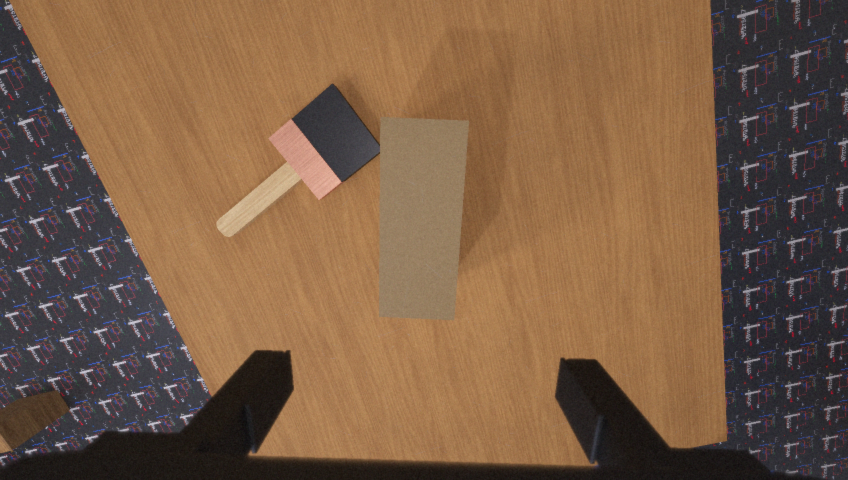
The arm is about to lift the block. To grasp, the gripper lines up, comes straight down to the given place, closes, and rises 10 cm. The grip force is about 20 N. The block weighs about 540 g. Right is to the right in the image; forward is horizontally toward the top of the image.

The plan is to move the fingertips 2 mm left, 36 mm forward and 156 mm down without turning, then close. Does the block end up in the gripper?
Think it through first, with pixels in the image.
Open fingertips: [373, 191] and [475, 194]
Their height above the table: 53 mm
Way in: clear.
The fingers overlap it by 25 mm from their tips.
Width at the pads: 55 mm
Once gripped, the pads press on it head-on.
Weight: about 540 g
Center of mass: [421, 216], 20 mm horizontally from the middle of where it's gripped
The pads can hold that.
Answer: Yes.
